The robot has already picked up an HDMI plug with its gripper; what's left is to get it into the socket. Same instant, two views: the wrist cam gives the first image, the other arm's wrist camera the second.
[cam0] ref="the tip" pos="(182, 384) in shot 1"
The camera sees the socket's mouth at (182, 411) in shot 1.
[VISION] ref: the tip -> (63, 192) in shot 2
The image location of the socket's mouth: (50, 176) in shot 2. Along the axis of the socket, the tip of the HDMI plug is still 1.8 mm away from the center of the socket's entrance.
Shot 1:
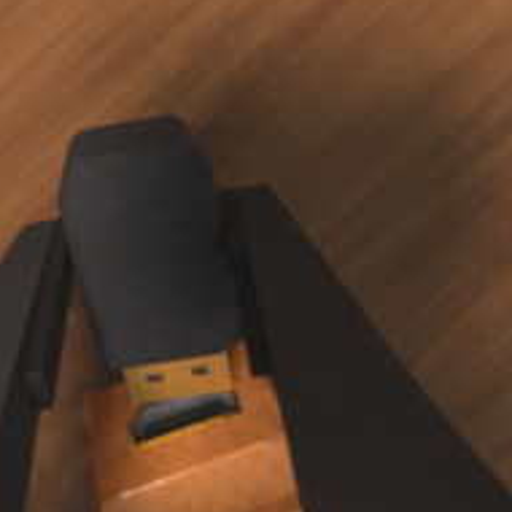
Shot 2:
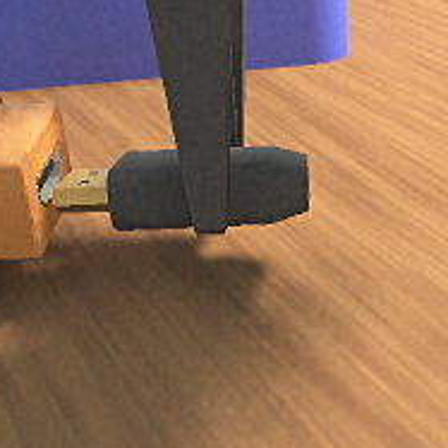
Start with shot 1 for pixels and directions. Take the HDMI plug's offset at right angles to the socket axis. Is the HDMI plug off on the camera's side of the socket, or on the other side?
the other side
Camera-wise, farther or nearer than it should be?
Farther
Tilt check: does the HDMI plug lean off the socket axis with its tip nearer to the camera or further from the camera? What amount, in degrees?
0°
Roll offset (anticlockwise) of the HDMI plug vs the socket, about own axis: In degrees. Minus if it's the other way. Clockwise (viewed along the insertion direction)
-12
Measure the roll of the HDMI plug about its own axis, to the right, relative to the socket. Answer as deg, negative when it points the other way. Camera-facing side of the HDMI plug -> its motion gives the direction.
-12
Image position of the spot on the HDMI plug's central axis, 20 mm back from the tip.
(155, 266)
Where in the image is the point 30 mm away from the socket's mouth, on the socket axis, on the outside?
(138, 226)
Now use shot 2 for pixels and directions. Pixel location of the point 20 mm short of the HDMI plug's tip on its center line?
(188, 187)
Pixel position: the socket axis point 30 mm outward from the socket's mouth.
(237, 168)
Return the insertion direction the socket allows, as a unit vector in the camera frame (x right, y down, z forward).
[-1.00, 0.05, -0.06]
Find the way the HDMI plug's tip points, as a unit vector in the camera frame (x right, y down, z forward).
[-1.00, 0.05, -0.06]
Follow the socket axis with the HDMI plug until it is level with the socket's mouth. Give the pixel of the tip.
(52, 192)
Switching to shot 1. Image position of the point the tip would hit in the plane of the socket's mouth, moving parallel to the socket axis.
(184, 394)
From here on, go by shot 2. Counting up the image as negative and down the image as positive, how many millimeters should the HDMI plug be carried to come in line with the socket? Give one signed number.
-2.6 mm
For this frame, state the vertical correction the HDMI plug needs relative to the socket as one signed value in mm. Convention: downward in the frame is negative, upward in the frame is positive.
+2.6 mm
